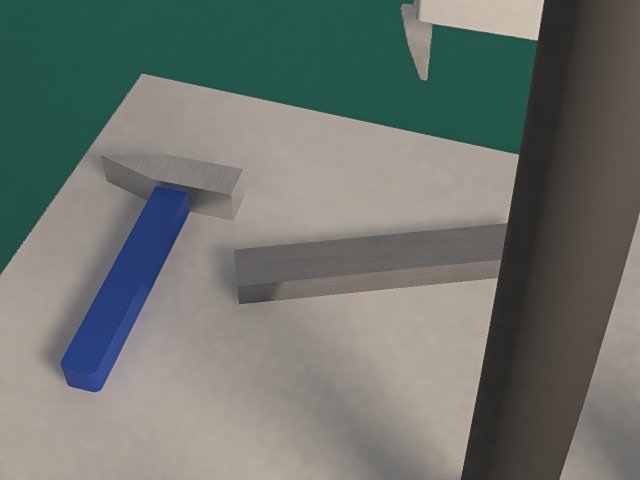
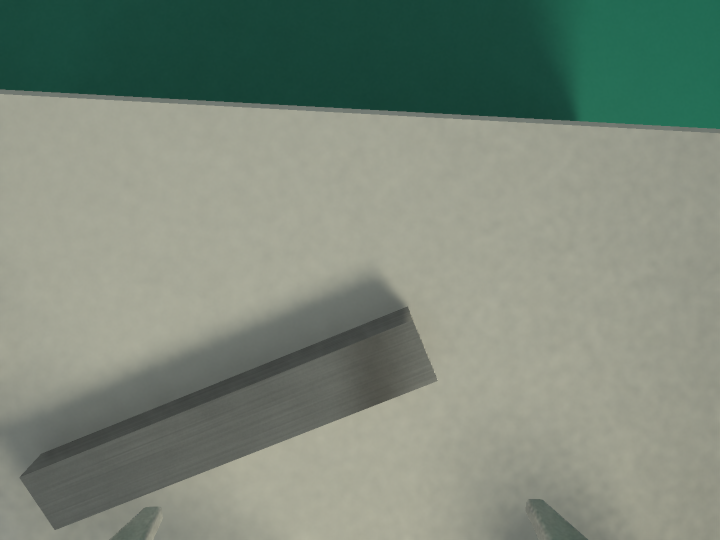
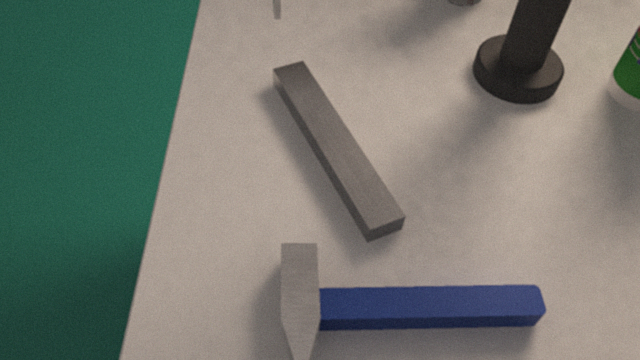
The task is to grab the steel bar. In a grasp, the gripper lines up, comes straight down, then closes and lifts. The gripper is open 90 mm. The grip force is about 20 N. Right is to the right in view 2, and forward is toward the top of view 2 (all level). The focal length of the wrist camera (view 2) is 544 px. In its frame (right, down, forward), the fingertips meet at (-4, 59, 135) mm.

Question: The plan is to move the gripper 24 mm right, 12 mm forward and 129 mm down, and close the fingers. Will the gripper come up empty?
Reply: Yes

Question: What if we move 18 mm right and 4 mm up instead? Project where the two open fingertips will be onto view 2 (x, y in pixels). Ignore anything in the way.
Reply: (234, 521) and (604, 514)

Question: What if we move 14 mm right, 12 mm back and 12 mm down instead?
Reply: (233, 519) and (557, 512)

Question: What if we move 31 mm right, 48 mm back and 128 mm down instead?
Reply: (316, 416) and (496, 414)

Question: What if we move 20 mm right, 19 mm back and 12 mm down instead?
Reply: (255, 539) and (577, 532)

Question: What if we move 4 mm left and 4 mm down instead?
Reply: (150, 501) and (503, 494)
